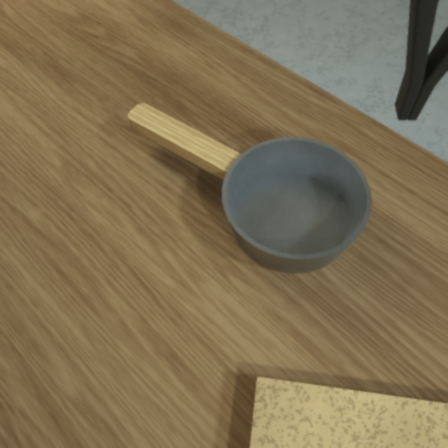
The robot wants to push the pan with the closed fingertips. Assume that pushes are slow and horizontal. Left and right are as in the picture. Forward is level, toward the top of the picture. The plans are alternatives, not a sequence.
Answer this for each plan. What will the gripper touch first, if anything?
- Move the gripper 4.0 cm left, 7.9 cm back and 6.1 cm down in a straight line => The pan
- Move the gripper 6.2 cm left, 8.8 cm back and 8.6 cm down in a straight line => The pan
